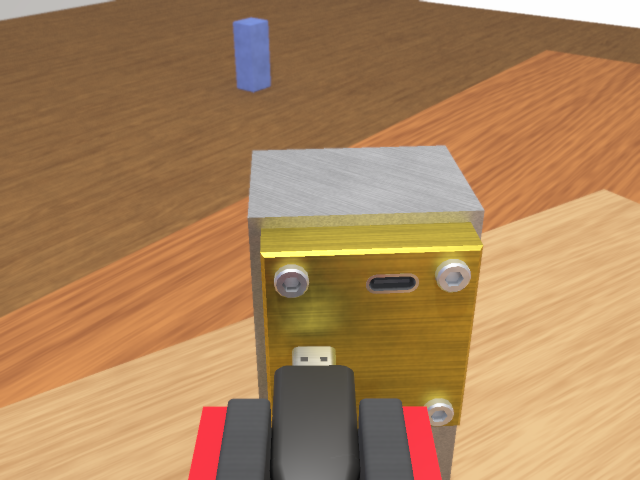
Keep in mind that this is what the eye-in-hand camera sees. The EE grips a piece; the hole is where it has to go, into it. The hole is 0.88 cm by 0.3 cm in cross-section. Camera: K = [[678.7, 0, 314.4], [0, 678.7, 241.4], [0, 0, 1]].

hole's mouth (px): (392, 283)
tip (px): (313, 350)
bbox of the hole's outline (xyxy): [369, 276, 415, 290]
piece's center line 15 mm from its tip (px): (314, 415)
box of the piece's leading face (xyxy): [292, 345, 335, 354]
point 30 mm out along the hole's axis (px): (423, 393)
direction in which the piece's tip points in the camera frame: [-0.01, -0.64, 0.77]
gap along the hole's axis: 2.7 mm
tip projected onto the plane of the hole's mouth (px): (313, 341)
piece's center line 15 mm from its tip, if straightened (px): (318, 404)
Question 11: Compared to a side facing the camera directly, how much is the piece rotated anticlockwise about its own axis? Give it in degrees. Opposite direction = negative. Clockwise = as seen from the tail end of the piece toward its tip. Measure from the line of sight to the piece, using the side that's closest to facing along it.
0
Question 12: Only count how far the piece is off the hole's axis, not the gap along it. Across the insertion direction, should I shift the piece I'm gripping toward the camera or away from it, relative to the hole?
I should shift it toward the camera.
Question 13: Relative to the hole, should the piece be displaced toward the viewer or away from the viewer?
Toward the viewer
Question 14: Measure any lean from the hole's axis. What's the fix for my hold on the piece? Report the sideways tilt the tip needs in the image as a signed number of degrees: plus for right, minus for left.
-4°
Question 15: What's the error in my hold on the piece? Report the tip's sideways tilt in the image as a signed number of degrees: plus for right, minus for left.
4°
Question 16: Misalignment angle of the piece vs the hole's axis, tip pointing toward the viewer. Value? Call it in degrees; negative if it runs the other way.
10
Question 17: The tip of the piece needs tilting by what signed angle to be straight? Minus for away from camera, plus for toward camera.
-10°
